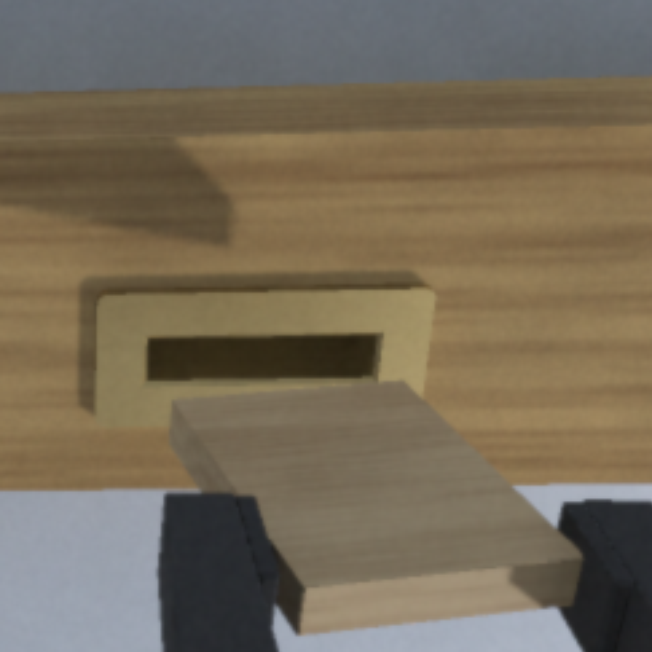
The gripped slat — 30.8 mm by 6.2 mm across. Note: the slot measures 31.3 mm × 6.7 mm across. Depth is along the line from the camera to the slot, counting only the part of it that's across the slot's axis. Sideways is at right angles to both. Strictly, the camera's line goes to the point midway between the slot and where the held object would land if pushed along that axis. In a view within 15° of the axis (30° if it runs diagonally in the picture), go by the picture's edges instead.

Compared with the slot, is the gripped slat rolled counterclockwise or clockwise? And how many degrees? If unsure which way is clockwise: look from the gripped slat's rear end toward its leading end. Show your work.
Across its leading end, its midline runs from [169, 420] to [399, 400]
Matched to the slot, that would run from [169, 424] to [399, 397]
So it's rolled about 2° clockwise
=> clockwise, 2°
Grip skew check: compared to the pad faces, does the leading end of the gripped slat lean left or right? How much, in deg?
left, 12°
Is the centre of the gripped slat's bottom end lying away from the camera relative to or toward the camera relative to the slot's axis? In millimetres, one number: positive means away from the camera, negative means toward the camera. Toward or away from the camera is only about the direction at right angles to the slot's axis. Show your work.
Leading end at [285, 410], slot at [260, 360]
Gap along the axis ≈ 17.0 mm
Pushed straight in, it lands at [263, 350]
Its miss has a component of 8.3 px toward the camera
Scale that way ≈ 6.38 px/mm
Offset = 8.3 / 6.38 = 1.3 mm
=> -1.3
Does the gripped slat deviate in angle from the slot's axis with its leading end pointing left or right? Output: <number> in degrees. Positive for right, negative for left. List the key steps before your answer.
Leading end at [285, 410]
30 mm back along its center line: [392, 537]
If it were straight, that would be at [336, 543]
The difference has a component of 55.0 px right
At about 9.39 px/mm, that's 55.0 / 9.39 = 5.9 mm
Its rear end leans asin(5.9 / 30) = 11° that way, so its leading end points left
=> -11
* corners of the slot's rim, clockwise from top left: [147, 340], [378, 336], [373, 379], [146, 383]
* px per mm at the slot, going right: 7.4
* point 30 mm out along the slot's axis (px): [303, 473]
